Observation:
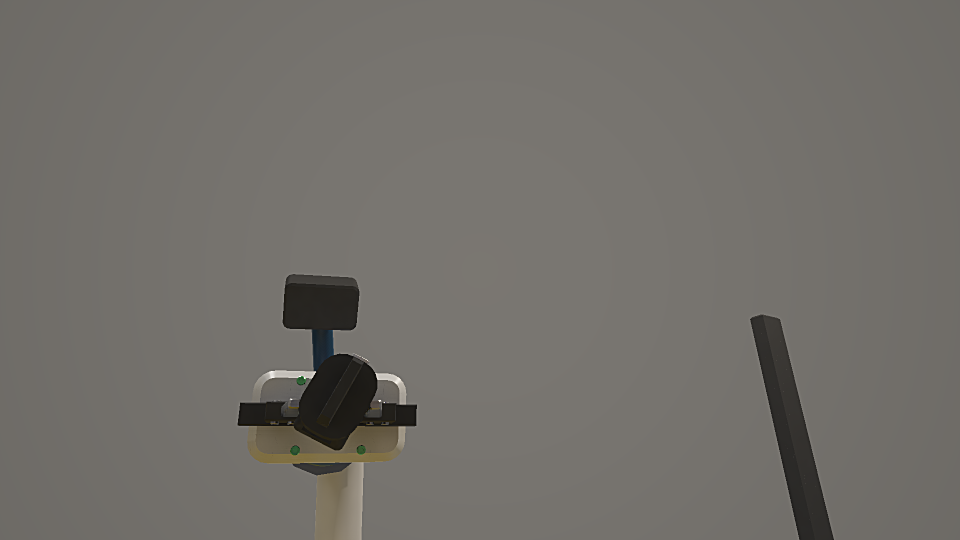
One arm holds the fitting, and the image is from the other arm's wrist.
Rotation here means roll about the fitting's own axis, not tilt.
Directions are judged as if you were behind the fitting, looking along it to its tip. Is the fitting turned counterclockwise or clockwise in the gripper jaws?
counterclockwise

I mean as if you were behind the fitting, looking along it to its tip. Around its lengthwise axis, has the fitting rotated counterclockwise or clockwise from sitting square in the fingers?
counterclockwise
